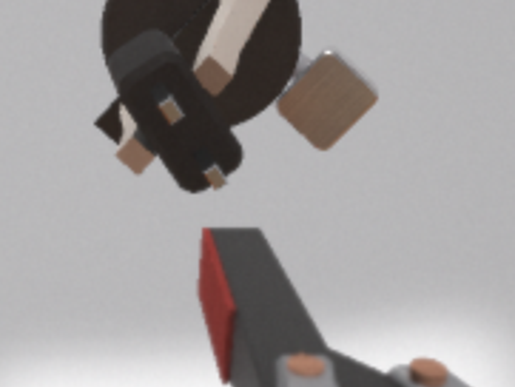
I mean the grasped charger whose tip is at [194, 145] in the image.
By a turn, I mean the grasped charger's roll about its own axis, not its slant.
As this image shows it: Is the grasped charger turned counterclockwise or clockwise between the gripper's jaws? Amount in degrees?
16° clockwise

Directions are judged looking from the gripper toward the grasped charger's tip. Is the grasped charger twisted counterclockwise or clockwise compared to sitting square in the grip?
Counterclockwise

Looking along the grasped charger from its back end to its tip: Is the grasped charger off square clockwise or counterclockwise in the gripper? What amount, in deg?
16° counterclockwise

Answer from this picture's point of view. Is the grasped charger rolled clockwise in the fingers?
Yes
